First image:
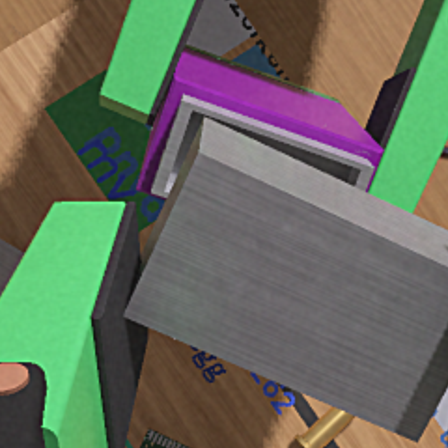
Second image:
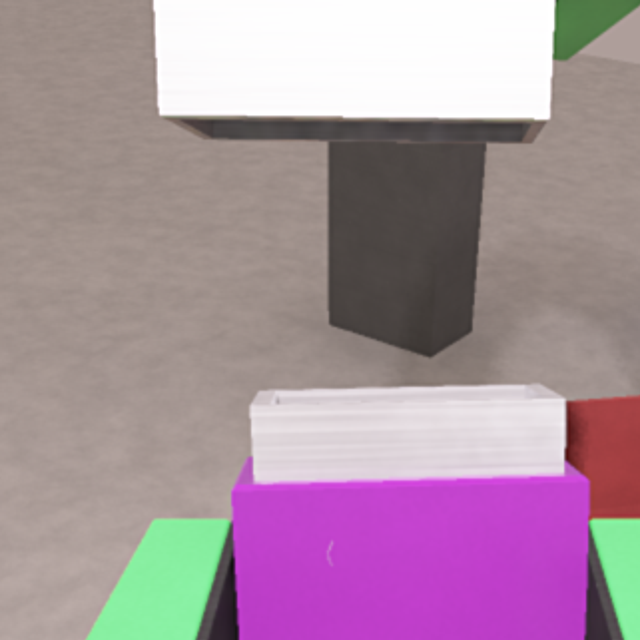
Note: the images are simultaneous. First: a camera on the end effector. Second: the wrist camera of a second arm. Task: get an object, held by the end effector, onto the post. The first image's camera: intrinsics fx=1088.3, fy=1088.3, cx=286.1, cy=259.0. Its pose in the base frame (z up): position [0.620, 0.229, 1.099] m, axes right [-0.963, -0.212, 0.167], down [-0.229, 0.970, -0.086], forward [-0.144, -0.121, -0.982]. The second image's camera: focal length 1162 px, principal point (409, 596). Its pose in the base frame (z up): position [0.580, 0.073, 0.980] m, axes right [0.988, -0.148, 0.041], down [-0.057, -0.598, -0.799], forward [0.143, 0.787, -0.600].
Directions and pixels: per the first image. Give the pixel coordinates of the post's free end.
(263, 180)

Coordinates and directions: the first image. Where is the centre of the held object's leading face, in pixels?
(297, 241)

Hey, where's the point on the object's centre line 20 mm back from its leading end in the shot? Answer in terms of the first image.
(307, 279)

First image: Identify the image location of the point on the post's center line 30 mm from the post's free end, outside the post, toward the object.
(275, 222)

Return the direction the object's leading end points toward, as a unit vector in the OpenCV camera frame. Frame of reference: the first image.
[-0.05, -0.26, 0.96]

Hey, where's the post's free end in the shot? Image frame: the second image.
(404, 394)

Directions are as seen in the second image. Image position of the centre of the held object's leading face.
(361, 131)

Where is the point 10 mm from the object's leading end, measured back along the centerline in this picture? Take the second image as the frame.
(361, 33)

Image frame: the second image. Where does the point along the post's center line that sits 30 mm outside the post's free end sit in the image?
(399, 118)

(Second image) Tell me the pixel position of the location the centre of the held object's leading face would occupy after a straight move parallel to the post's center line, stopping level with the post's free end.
(367, 393)

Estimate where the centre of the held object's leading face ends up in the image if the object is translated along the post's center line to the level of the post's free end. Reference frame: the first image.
(282, 198)

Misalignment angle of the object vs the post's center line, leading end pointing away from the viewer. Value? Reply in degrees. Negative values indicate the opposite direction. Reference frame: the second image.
0

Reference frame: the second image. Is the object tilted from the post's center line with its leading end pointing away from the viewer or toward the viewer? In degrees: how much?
0°

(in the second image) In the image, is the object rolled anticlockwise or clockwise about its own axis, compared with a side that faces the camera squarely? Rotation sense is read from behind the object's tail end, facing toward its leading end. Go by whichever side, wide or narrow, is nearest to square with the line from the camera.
clockwise

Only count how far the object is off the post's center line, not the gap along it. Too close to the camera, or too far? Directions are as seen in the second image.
Too far.

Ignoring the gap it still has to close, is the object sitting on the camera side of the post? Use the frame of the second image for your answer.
No

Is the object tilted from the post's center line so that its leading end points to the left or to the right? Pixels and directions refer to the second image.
left

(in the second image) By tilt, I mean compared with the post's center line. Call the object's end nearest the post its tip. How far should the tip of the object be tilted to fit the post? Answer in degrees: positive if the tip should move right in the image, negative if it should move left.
+2°

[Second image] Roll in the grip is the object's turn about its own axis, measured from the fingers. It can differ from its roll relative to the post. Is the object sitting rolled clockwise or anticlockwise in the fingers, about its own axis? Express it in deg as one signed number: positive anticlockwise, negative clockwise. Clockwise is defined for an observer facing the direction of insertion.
-27

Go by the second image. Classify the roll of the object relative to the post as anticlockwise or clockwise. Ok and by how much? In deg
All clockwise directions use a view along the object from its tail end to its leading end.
6° clockwise

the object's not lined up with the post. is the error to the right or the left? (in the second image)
to the left

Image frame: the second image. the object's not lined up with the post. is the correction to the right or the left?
to the right
